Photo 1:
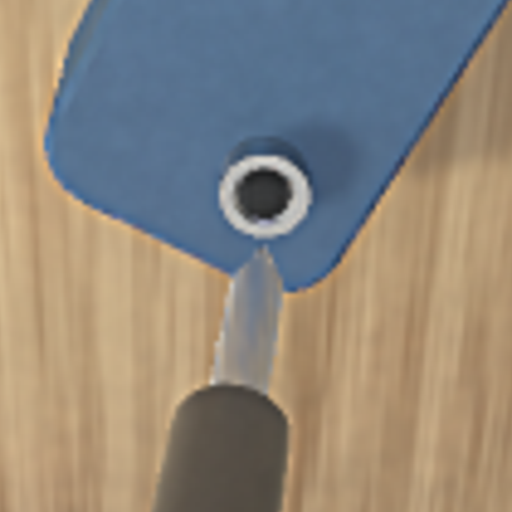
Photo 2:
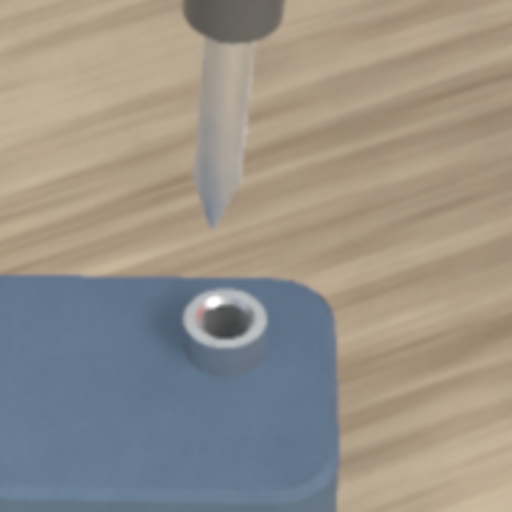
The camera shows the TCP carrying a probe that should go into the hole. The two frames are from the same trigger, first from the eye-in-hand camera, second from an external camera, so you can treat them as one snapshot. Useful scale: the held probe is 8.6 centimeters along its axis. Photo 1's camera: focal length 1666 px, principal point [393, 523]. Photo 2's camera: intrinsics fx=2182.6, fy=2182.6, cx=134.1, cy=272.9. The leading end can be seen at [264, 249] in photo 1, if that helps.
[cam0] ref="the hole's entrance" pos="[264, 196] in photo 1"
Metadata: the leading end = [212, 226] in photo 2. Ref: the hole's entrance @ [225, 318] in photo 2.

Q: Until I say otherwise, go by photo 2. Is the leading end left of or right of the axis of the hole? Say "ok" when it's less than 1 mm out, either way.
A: Left
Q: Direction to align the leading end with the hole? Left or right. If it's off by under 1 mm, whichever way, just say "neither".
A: Right
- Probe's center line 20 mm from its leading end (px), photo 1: [244, 356]
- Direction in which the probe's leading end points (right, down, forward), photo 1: [0.03, -0.62, 0.78]
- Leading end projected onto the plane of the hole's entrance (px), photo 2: [212, 323]
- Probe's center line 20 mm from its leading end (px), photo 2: [224, 97]
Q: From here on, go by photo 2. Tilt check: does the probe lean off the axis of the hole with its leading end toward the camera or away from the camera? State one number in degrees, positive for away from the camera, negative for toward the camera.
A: +4
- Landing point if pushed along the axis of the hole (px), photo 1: [264, 182]
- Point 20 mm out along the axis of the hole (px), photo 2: [225, 192]
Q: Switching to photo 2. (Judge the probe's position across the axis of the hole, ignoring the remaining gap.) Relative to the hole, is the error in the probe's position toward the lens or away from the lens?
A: Toward the lens
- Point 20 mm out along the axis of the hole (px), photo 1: [264, 285]
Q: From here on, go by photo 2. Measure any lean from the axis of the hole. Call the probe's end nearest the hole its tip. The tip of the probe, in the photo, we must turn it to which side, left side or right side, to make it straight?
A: right
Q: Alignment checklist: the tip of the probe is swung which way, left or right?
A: left
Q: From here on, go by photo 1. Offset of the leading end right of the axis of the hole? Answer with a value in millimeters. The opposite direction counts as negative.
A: 0
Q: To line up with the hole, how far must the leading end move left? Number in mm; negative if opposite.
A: 0
